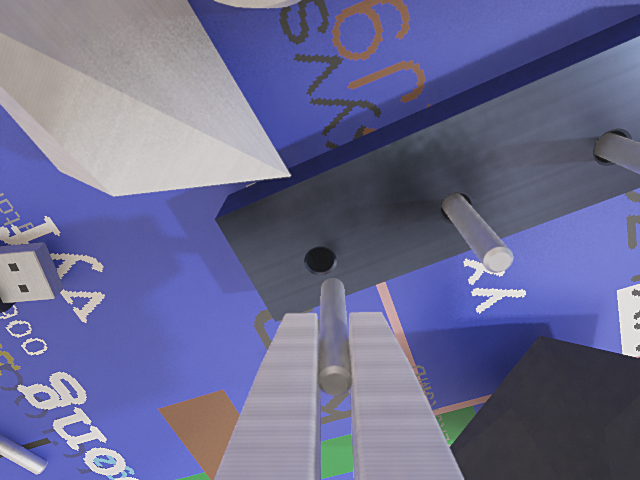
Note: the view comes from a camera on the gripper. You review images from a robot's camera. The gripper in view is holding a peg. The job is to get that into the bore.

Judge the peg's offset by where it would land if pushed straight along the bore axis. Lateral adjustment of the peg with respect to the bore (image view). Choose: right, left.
Left

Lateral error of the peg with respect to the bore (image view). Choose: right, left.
Right

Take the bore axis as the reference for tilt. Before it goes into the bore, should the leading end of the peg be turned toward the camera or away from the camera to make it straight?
toward

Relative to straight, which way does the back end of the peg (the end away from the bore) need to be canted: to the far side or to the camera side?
Far side

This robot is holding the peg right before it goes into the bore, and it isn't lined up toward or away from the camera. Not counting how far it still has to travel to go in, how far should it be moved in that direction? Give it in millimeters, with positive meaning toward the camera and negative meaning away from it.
+1.5 mm

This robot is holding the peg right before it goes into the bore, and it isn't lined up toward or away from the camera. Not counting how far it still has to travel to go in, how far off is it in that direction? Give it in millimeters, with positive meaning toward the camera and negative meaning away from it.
-1.5 mm

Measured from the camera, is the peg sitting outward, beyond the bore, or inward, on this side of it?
Outward
